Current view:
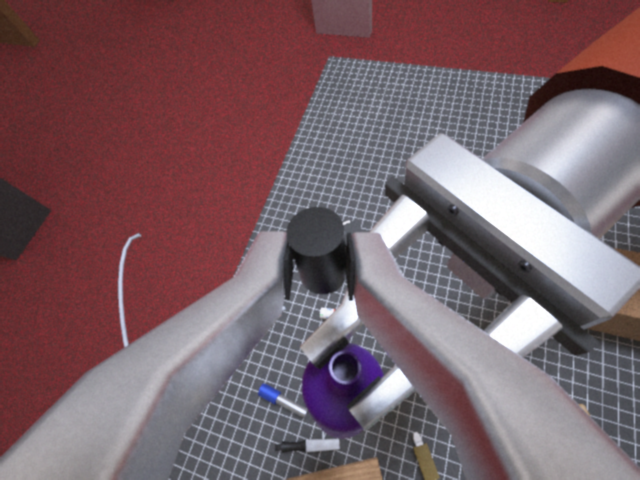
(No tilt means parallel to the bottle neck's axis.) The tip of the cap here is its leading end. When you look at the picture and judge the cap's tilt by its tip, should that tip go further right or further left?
The tip should go further left.
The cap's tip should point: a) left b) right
a
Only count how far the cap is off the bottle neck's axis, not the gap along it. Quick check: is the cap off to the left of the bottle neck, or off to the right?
It's off to the left.
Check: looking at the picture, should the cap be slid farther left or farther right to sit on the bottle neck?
Farther right
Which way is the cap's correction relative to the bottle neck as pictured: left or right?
Right
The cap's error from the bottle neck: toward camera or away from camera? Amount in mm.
Away from camera, 23 mm.
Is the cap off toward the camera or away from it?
away
